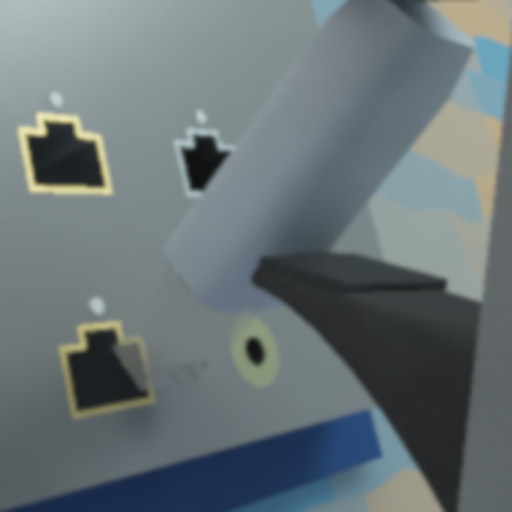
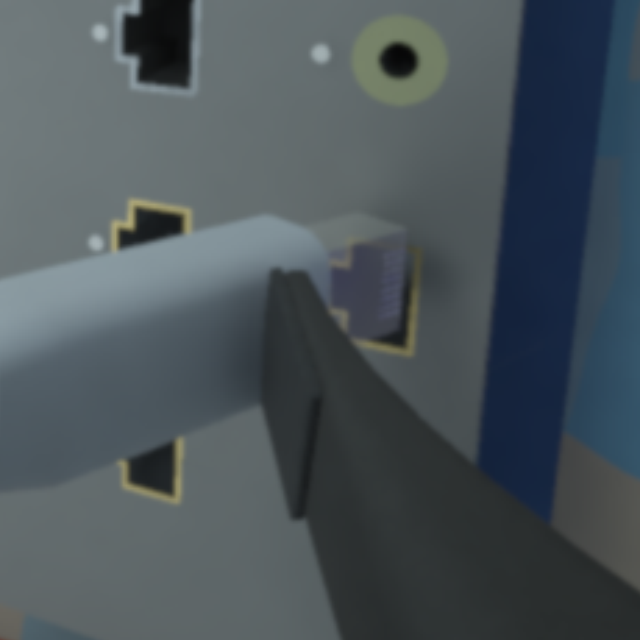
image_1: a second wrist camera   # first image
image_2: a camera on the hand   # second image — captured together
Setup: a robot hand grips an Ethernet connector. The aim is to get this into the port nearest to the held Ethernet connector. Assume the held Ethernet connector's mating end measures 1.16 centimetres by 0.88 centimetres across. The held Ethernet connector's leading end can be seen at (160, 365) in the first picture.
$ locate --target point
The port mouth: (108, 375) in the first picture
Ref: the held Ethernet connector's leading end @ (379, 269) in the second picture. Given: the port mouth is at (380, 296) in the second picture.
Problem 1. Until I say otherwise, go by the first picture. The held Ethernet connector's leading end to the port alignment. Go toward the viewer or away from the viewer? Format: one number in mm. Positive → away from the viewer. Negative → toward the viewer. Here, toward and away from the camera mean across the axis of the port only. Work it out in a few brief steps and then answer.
The first picture: tip at (160, 365), port at (108, 375)
The second picture: tip at (379, 269), port at (380, 296)
Let g be the gap along the axis, d the offset away from the first picture's camera, and s the offset downward in the first picture
s ≈ 0.8 mm
In the first picture it looks 6.2 mm out along the axis: 0.68 g + 0.74 d = 6.2
In the second picture it looks -2.7 mm out along the axis: 0.42 g - 0.84 d - 0.34 s = -2.7
Solving: g = 3.9 mm, d = 4.8 mm
=> -4.8

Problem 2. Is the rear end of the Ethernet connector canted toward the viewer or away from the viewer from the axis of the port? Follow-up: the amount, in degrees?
Away, 5°

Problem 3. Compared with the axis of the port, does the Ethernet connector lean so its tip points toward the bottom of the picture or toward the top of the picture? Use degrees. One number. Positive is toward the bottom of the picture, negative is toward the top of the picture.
29

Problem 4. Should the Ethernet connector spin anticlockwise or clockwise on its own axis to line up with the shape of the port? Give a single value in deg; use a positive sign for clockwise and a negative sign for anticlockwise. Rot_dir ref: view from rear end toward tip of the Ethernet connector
1
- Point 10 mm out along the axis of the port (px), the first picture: (166, 356)
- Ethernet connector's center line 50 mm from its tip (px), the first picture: (404, 40)
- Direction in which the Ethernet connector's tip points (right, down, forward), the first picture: [-0.55, 0.76, 0.34]
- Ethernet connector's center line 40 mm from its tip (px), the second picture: (94, 359)
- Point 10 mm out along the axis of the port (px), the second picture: (365, 331)
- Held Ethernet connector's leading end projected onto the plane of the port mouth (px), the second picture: (385, 257)
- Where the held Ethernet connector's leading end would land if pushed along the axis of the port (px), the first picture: (138, 372)
